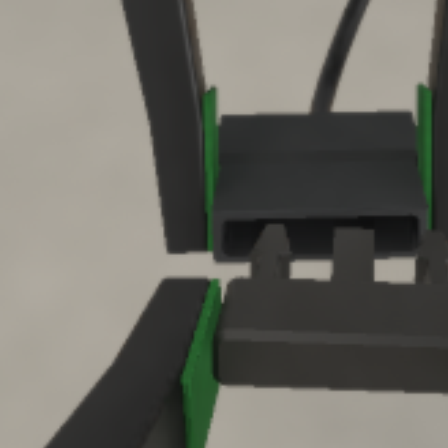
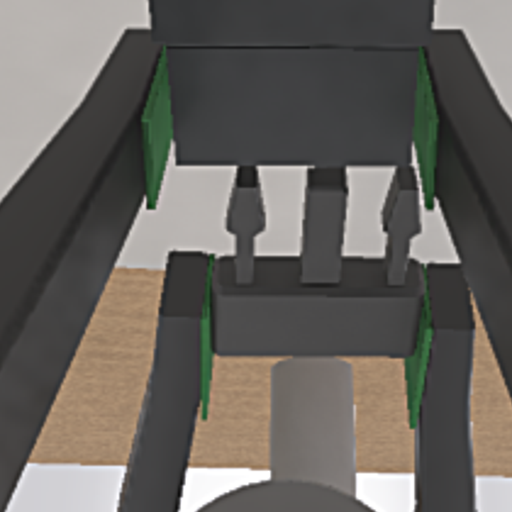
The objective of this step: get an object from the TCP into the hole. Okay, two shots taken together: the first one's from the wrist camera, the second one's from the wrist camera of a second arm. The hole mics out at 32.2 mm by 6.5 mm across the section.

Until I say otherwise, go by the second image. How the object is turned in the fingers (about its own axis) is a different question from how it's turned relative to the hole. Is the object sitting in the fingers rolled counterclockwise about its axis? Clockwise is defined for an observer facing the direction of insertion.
No

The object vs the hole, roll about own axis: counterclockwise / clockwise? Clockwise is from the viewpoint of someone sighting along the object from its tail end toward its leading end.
Clockwise

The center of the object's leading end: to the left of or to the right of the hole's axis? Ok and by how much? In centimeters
0.52 cm right

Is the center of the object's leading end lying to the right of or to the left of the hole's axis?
Right

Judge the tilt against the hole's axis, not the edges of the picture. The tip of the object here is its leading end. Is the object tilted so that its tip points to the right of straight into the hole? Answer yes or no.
yes
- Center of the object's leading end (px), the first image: x=353, y=242
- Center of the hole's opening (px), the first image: x=320, y=235
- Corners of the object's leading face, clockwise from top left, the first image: x=265, y=223, x=443, y=230, x=441, y=260, x=265, y=254
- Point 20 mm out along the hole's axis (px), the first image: x=322, y=291
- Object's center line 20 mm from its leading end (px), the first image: x=351, y=300
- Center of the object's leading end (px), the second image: x=327, y=176
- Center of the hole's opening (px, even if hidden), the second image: x=294, y=146
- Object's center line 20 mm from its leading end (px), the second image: x=319, y=267
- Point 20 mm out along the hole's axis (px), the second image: x=294, y=239
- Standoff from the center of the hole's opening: 0.52 cm
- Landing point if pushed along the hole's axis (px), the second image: x=327, y=151
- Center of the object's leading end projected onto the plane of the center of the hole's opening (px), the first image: x=352, y=229

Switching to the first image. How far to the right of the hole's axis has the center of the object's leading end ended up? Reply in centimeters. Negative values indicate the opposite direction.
0.52

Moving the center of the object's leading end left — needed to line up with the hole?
Yes
